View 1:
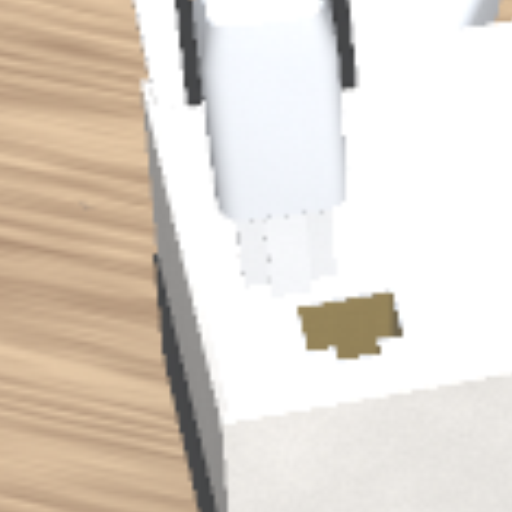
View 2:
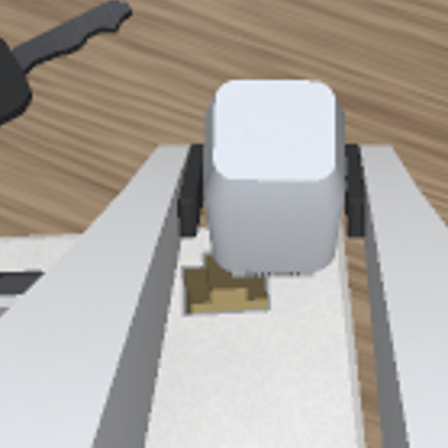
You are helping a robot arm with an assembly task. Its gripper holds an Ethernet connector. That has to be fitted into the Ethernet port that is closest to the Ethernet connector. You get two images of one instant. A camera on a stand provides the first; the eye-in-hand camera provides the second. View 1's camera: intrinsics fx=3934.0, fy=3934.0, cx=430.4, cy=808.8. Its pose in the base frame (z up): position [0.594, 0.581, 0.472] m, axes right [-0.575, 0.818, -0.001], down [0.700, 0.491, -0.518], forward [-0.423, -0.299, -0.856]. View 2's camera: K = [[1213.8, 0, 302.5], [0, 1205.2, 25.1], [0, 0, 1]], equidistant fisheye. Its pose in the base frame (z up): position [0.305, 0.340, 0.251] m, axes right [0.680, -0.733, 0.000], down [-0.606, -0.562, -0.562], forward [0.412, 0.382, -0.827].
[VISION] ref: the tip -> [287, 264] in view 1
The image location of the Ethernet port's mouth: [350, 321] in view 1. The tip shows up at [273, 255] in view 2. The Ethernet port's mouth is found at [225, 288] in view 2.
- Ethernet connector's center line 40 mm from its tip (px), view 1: [263, 19]
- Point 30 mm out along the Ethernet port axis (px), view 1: [345, 165]
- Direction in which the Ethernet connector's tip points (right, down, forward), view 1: [0.04, 0.59, 0.80]
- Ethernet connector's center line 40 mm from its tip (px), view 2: [274, 146]
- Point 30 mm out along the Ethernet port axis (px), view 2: [212, 203]
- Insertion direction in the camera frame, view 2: [0.00, 0.56, 0.83]
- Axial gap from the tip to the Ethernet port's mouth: 12.7 mm
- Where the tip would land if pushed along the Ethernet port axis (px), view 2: [275, 287]
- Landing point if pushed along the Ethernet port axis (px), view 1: [291, 329]
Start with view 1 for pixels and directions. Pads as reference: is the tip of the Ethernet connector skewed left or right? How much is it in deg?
Right, 2°
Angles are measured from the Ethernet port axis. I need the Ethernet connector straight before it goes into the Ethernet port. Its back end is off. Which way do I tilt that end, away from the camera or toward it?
Toward the camera.
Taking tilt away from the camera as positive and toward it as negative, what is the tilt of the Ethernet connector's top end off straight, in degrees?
+5°
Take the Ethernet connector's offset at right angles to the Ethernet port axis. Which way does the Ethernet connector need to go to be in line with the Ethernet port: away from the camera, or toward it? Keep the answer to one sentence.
It needs to go away from the camera.
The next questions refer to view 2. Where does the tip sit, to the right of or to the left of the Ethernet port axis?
Right
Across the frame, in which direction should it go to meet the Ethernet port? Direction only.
left
